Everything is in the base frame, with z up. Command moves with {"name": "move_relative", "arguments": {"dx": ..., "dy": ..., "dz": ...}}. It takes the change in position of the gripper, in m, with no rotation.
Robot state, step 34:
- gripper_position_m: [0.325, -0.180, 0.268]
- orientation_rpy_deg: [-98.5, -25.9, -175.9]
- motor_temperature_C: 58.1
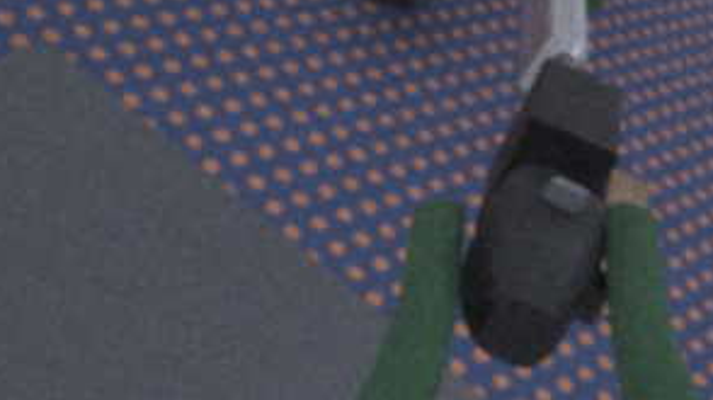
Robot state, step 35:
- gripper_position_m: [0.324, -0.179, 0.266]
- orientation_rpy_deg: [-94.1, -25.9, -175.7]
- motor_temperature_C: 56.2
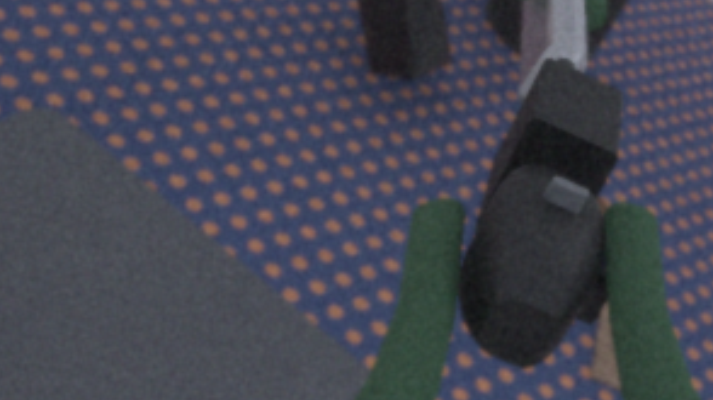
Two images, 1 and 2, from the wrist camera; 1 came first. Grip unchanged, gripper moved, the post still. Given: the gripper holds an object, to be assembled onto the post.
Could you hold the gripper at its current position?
{"name": "move_relative", "arguments": {"dx": 0.000, "dy": 0.000, "dz": 0.000}}
